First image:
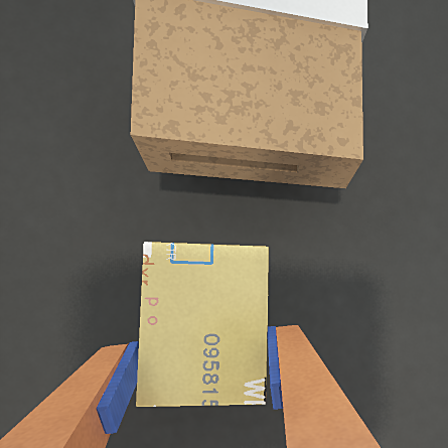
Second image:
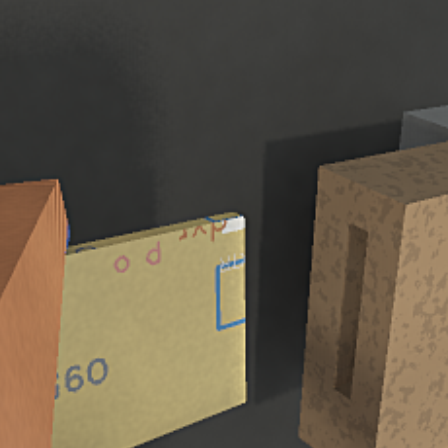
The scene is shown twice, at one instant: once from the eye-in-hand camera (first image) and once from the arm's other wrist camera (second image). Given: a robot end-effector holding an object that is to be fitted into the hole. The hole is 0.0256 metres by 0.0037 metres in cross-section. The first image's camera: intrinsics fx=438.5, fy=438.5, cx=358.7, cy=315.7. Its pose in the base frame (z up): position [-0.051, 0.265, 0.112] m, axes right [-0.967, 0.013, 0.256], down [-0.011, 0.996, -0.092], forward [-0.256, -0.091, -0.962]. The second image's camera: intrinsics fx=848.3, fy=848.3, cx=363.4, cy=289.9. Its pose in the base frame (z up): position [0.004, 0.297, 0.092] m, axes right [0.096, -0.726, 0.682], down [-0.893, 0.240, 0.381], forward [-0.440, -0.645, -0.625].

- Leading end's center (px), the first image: (208, 245)
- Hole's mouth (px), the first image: (236, 163)
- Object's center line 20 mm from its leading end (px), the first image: (205, 343)
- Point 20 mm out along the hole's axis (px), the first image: (235, 257)
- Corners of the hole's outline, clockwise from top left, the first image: (169, 152), (299, 165), (297, 172), (171, 160)
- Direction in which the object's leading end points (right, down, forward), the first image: [-0.01, -0.99, 0.11]
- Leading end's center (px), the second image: (240, 310)
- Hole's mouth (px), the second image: (349, 314)
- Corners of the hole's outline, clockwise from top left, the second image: (349, 222), (368, 231), (350, 400), (333, 388)
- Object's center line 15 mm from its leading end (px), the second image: (127, 344)
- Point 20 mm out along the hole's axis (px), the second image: (226, 357)
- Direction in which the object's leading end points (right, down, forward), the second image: [0.72, -0.23, 0.66]
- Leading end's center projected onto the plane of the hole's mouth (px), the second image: (348, 276)
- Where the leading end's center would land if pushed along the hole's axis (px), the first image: (209, 162)

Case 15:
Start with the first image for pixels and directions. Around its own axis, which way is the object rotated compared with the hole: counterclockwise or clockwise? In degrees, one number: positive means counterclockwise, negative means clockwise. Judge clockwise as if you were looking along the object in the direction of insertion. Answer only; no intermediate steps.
+5

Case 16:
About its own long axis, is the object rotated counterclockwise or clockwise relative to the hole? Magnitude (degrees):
5° counterclockwise

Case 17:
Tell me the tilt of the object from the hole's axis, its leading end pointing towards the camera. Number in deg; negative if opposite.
-1

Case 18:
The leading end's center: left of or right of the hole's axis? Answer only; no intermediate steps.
Left

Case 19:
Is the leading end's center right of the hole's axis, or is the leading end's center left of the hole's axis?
Left
